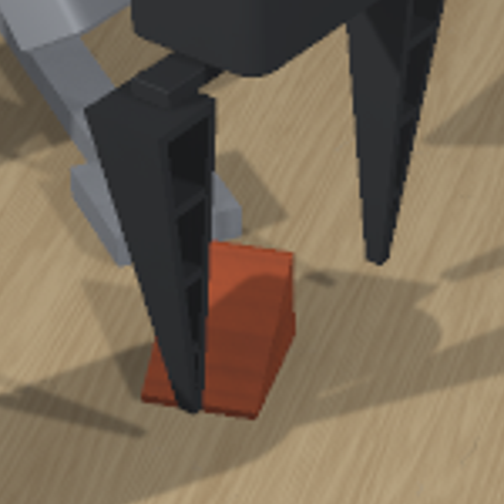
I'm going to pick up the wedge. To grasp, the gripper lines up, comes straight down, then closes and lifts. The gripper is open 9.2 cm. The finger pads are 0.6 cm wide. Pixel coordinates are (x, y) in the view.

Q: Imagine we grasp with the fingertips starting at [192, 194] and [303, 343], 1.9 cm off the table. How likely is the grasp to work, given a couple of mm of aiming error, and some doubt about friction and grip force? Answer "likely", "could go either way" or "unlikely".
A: unlikely
